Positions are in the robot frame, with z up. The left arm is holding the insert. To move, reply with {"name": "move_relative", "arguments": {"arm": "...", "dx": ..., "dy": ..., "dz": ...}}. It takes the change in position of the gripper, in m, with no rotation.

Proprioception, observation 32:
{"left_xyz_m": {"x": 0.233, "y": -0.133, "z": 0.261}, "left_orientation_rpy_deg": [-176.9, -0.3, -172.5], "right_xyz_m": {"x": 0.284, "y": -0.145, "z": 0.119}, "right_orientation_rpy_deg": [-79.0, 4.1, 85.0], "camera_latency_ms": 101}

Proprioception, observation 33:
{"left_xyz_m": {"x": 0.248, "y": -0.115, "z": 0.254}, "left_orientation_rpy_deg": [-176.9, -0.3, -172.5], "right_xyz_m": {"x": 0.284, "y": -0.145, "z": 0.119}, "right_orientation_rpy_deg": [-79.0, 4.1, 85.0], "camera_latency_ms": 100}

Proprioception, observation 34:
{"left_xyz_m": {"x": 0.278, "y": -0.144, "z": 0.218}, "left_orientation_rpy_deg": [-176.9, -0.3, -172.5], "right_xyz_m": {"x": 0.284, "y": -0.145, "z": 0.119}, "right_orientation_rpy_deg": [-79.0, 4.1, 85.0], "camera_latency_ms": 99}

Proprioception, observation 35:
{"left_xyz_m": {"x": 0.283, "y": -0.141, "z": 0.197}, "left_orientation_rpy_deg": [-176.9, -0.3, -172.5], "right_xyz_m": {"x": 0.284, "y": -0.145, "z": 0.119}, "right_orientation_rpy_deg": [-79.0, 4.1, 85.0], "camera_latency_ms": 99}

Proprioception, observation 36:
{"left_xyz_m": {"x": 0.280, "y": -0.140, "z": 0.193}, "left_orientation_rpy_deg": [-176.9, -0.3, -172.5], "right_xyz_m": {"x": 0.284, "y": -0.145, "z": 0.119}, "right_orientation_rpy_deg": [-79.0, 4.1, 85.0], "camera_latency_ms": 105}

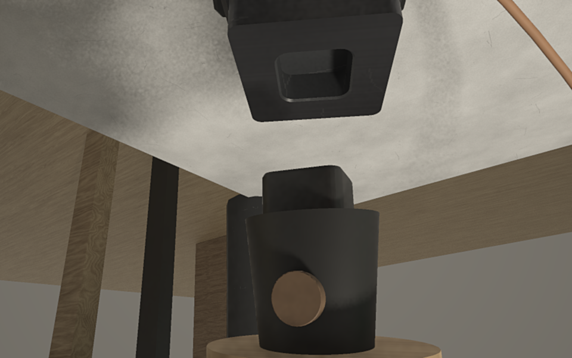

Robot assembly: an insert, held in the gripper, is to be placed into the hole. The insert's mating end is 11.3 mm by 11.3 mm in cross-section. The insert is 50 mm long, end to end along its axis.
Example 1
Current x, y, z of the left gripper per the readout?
{"x": 0.280, "y": -0.140, "z": 0.193}
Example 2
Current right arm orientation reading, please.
[-79.0, 4.1, 85.0]
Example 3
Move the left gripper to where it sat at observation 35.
{"name": "move_relative", "arguments": {"arm": "left", "dx": 0.003, "dy": -0.001, "dz": 0.004}}
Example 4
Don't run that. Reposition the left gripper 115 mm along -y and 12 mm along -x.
{"name": "move_relative", "arguments": {"arm": "left", "dx": -0.012, "dy": -0.115, "dz": 0.000}}
